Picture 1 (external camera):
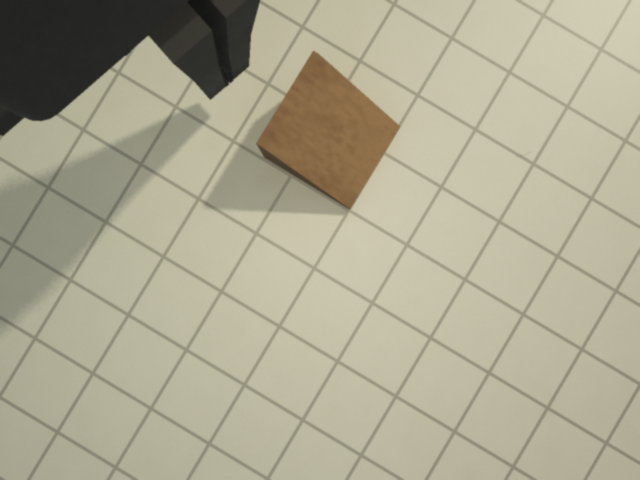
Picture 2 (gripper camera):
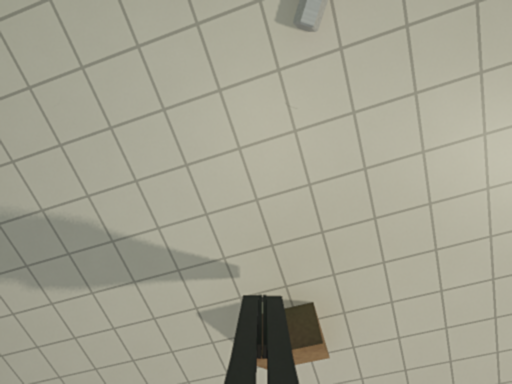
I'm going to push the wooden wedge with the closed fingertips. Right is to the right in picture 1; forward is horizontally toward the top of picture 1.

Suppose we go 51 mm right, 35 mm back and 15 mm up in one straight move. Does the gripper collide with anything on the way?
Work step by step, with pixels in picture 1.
Path of the gripper's tip: [223, 76] to [381, 176]
Height above the table: 18 mm to 33 mm
After 18 mm, a finger hits the wooden wedge at [290, 89].
Answer: Yes.
